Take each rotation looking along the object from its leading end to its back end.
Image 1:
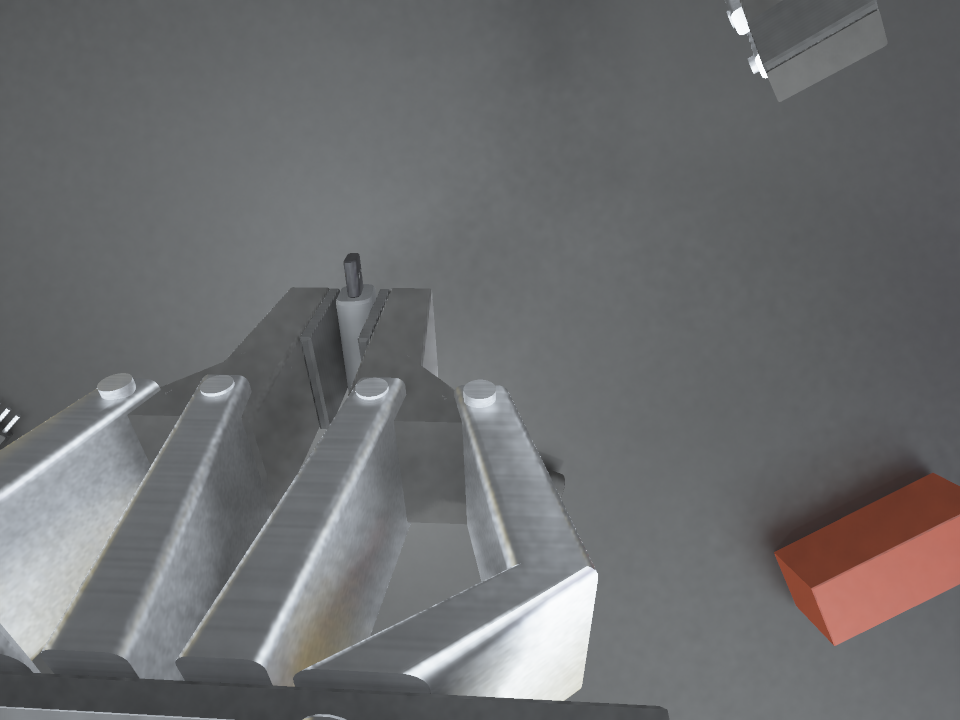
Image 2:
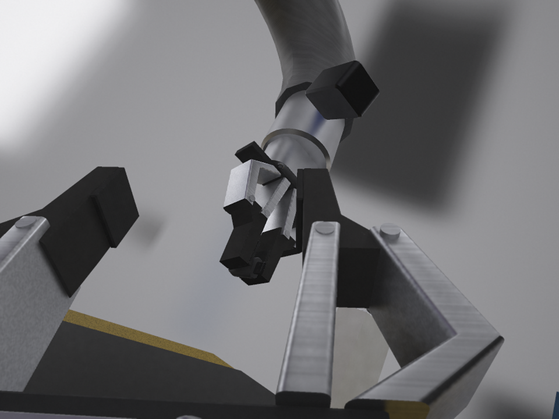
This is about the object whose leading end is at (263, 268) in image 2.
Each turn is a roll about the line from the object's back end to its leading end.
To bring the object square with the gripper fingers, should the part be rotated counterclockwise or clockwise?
Clockwise

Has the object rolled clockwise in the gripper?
No
